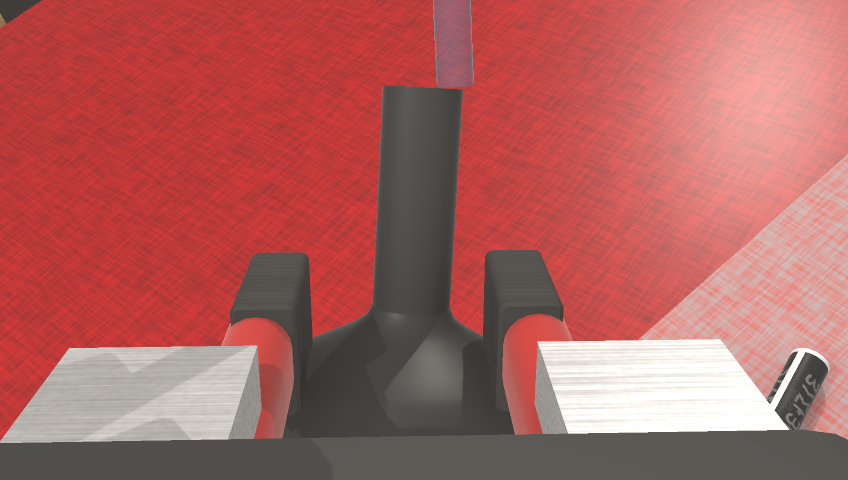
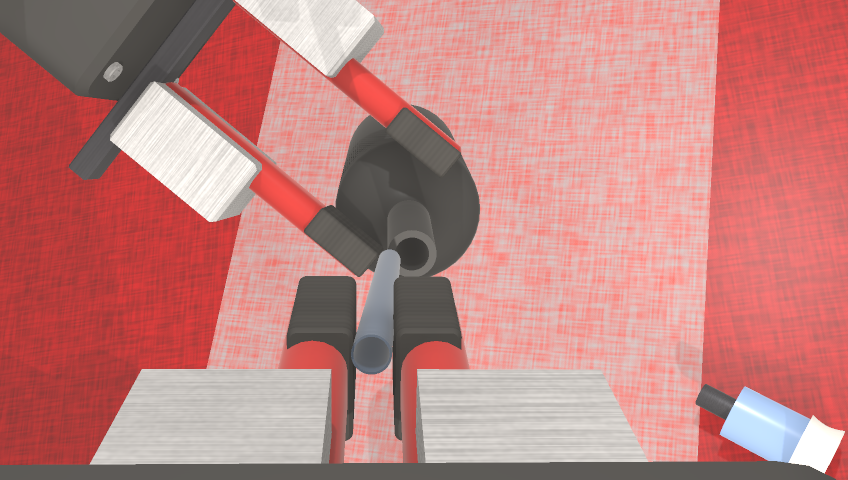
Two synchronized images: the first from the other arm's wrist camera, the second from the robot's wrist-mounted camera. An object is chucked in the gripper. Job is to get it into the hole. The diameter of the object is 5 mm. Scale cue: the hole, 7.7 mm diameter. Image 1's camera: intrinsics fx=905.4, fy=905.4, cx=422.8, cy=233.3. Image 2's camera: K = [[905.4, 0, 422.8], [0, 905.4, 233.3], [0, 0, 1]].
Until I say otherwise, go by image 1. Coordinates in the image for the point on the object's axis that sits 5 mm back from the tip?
(453, 47)

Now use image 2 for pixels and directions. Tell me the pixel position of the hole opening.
(412, 254)

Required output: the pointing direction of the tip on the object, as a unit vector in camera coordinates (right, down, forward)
[-0.01, -0.09, 1.00]

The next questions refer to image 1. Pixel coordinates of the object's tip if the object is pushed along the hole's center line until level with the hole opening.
(455, 89)

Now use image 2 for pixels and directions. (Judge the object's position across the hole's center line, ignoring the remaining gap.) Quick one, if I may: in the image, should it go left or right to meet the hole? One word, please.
right

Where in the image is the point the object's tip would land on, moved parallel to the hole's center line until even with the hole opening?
(389, 259)

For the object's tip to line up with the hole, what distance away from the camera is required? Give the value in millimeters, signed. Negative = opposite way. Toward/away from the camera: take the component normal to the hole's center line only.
-1.0

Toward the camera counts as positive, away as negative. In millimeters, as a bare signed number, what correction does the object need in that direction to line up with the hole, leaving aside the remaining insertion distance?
1.0

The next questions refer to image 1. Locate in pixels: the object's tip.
(455, 84)

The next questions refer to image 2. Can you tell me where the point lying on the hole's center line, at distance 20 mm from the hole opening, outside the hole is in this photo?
(414, 281)

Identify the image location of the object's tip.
(389, 260)

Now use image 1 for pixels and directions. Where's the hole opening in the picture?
(423, 87)

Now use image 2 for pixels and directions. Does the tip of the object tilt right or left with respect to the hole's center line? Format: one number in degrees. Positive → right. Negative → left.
1

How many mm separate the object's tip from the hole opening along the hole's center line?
0.6 mm

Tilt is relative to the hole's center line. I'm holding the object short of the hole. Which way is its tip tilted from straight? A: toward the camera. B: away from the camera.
B

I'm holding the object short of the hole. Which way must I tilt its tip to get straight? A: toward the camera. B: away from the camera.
A

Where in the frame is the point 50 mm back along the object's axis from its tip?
(382, 295)
